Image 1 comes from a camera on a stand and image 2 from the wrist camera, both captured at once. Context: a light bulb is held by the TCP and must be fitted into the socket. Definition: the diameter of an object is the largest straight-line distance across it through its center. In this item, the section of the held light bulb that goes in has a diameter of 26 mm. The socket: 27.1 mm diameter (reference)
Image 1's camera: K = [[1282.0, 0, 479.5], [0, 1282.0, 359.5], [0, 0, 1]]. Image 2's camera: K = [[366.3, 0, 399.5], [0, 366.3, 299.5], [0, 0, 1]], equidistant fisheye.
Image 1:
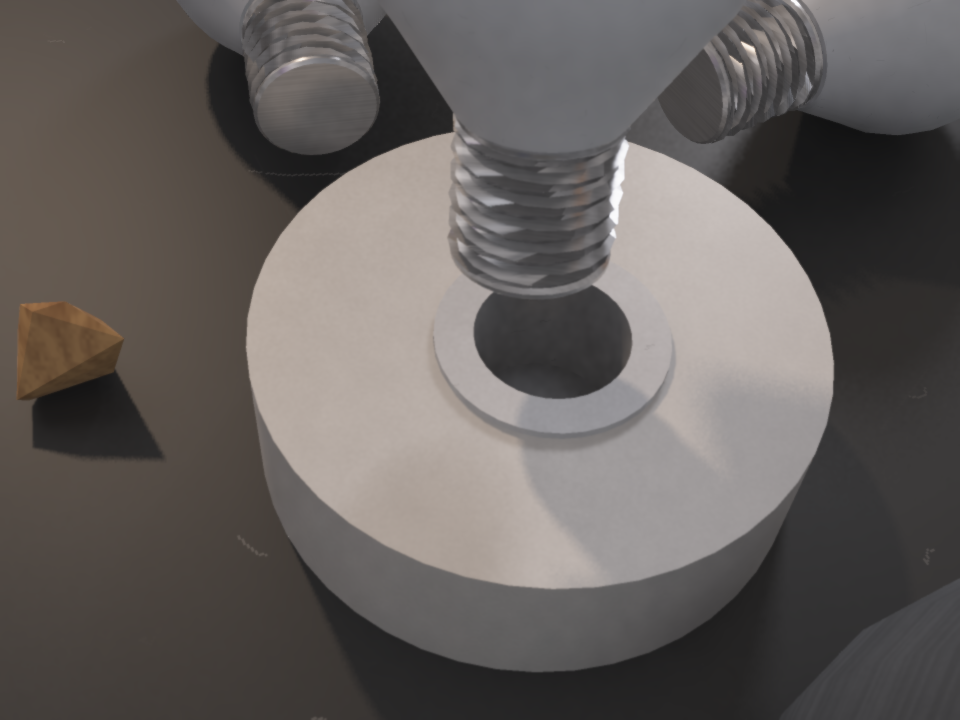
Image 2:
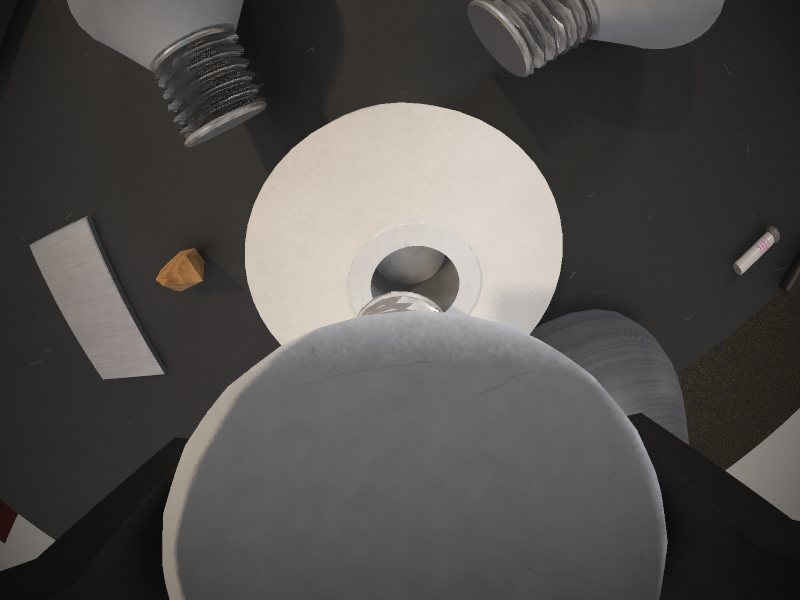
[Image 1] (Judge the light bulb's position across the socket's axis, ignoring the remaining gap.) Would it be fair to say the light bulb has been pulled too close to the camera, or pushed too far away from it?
pulled
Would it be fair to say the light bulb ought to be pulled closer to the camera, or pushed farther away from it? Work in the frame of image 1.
pushed
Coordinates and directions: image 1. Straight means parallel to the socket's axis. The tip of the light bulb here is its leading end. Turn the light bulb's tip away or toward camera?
away
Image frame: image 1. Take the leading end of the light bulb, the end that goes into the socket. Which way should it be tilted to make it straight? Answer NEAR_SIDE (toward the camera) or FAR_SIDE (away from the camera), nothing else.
FAR_SIDE
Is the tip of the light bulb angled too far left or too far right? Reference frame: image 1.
Too far right
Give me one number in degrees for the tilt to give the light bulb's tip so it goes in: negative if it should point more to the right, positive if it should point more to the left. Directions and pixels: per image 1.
+2°
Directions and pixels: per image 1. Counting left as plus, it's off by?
5.5 mm
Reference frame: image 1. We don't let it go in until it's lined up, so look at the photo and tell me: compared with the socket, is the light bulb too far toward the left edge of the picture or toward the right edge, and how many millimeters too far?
Toward the left edge, 5.5 mm
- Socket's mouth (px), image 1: [552, 334]
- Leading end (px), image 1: [529, 253]
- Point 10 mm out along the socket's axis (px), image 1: [558, 296]
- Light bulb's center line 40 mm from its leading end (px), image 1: [550, 12]
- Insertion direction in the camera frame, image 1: [-0.05, 0.61, 0.79]
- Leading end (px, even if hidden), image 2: [401, 336]
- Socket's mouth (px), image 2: [415, 287]
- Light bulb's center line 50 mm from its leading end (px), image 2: [410, 490]
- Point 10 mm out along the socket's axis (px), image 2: [418, 304]
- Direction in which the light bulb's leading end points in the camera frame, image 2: [-0.02, -0.34, 0.94]
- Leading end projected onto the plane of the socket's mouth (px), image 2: [397, 293]
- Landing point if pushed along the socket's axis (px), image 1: [519, 339]
